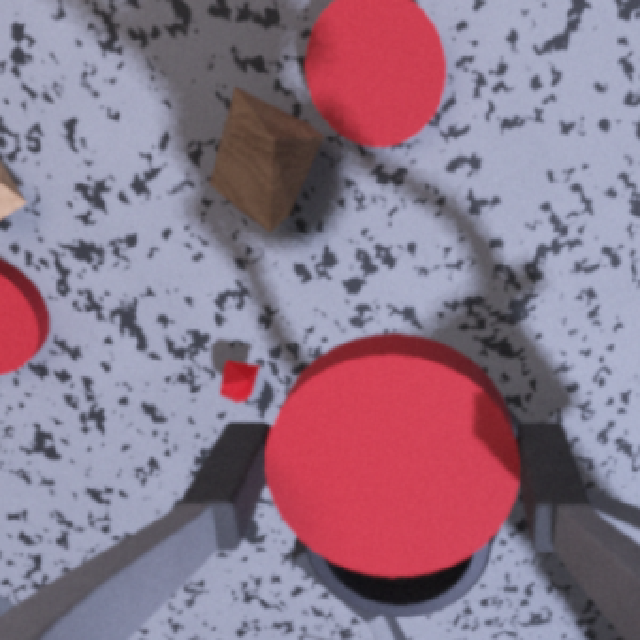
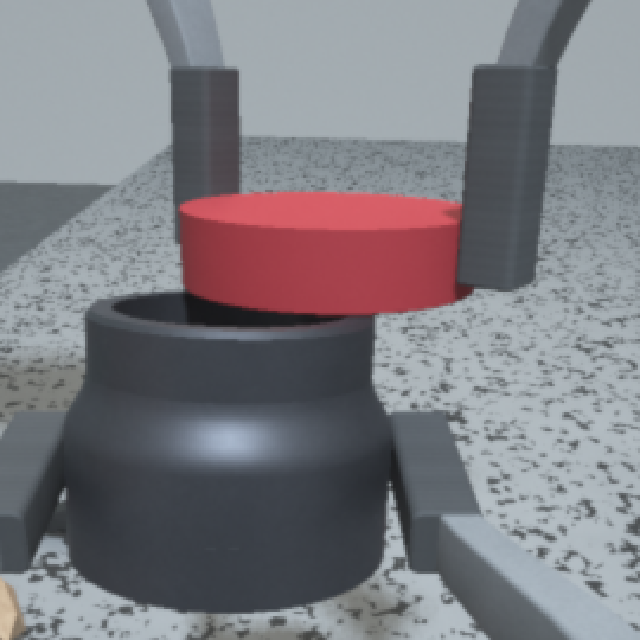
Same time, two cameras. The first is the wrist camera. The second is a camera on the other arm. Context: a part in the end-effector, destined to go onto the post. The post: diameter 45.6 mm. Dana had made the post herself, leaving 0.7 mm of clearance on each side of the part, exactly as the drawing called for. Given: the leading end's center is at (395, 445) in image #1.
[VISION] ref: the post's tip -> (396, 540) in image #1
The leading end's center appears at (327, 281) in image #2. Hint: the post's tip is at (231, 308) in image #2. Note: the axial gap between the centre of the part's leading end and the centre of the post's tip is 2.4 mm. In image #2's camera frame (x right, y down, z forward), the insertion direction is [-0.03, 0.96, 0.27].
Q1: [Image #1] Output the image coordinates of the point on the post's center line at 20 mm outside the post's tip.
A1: (388, 588)
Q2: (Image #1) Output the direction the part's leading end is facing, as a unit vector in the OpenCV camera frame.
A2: [0.01, -0.47, 0.88]
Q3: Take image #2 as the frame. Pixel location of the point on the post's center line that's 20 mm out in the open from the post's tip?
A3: (234, 176)
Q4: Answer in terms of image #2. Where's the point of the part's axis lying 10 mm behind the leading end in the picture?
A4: (328, 225)
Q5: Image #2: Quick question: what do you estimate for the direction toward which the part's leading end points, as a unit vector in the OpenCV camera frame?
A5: [-0.01, 0.94, 0.35]
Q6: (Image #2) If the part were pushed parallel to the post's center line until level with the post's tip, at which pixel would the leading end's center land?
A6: (326, 295)
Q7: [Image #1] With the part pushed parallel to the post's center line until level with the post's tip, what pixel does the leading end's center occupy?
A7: (396, 441)
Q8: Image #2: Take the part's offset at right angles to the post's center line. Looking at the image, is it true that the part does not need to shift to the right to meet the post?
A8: Yes
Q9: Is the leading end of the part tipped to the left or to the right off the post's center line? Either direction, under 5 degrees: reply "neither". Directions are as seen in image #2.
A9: neither
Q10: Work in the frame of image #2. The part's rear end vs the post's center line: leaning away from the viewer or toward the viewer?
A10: Toward
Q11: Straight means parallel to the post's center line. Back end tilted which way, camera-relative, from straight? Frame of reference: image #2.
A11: Toward the camera.
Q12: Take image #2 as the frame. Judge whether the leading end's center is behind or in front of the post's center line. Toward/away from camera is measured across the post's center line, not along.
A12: Behind
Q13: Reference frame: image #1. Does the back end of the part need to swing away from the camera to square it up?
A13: No
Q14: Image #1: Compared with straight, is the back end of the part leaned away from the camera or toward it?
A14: Away from the camera
